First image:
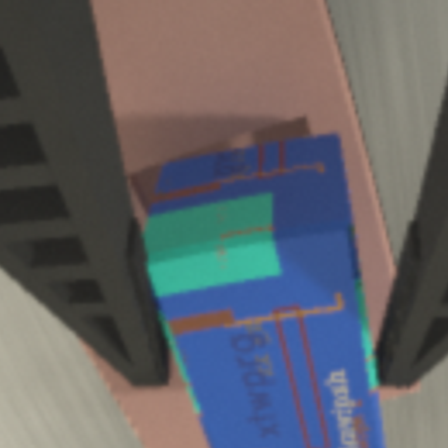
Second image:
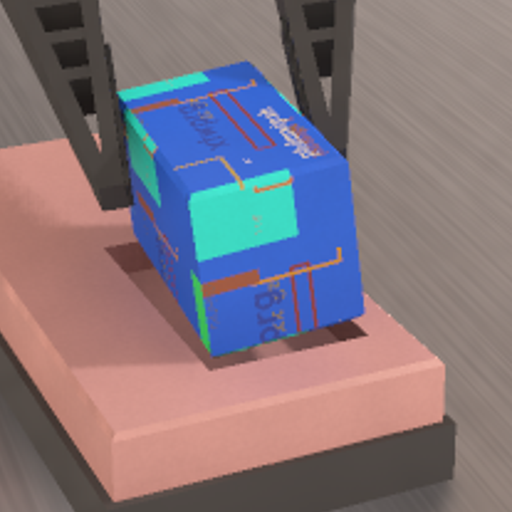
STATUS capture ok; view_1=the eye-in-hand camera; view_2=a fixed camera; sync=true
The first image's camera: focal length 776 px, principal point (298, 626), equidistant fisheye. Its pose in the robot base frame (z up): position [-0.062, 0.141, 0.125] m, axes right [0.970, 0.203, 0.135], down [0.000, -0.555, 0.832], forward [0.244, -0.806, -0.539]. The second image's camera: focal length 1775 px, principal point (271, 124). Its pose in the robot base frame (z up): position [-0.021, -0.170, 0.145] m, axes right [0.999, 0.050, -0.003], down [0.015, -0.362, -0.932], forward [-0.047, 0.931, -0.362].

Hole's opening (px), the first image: (263, 271)
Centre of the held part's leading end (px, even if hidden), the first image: (280, 271)
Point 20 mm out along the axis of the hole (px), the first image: (279, 345)
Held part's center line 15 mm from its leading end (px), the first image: (280, 329)
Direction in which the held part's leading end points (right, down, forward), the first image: [-0.02, -0.86, 0.51]
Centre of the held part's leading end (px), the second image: (243, 276)
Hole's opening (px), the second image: (229, 289)
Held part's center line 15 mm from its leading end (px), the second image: (231, 191)
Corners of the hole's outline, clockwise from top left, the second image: (103, 247), (245, 220), (368, 335), (209, 371)
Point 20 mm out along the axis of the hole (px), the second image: (227, 172)
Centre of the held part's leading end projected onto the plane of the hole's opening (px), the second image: (243, 286)
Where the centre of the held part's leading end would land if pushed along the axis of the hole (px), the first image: (279, 265)
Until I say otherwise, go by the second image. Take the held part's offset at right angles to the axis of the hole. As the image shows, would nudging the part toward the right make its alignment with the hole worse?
Yes
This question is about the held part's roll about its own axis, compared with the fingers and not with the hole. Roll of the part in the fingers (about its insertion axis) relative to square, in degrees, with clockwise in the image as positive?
-12°
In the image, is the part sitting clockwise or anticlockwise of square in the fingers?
anticlockwise
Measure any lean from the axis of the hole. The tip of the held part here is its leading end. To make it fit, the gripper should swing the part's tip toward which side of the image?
Left
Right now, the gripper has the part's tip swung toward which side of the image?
Right
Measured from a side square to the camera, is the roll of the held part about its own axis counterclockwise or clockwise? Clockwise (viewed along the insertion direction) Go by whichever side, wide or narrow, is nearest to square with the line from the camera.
Counterclockwise
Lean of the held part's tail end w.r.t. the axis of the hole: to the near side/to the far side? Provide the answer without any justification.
Near side
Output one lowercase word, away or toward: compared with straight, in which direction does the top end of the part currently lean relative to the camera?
toward
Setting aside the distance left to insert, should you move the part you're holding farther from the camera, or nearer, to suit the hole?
Nearer
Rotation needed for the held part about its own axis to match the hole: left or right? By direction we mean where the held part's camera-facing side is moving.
Right
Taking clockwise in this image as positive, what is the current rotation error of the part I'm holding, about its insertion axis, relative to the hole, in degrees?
+5°
